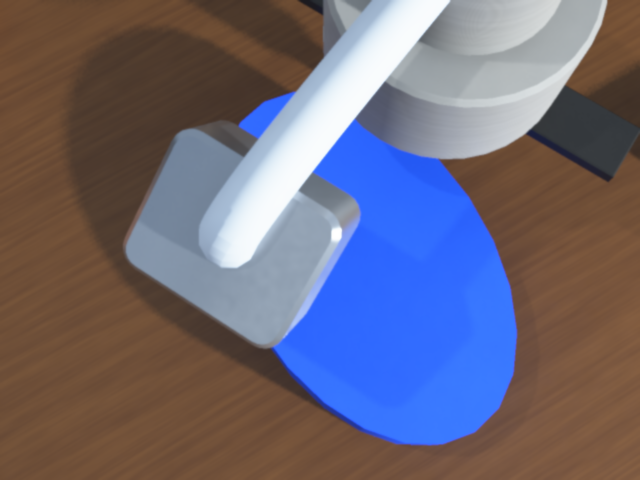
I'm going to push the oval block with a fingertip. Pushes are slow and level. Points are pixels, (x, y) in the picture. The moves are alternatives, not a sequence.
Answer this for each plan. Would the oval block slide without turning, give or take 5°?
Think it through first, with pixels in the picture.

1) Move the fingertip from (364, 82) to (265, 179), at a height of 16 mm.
Center of mass: (362, 269)
Looking along the push, its line passes 49 mm right of the center of mass.
Pushing on the right turns it counterclockwise.
Answer: No

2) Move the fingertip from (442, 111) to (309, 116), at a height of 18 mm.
Center of mass: (362, 269)
Looking along the push, its line passes 58 mm right of the center of mass.
Pushing on the right turns it counterclockwise.
Answer: No

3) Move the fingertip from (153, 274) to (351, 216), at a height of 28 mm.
Center of mass: (362, 269)
Looking along the push, its line passes 17 mm left of the center of mass.
Pushing on the left turns it clockwise.
Answer: No

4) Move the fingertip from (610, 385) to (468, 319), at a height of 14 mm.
Center of mass: (362, 269)
The line of the push goes through the center of mass.
That leaves almost no lever to turn it.
Answer: Yes

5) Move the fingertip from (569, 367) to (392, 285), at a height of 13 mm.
Center of mass: (362, 269)
The line of the push goes through the center of mass.
That leaves almost no lever to turn it.
Answer: Yes
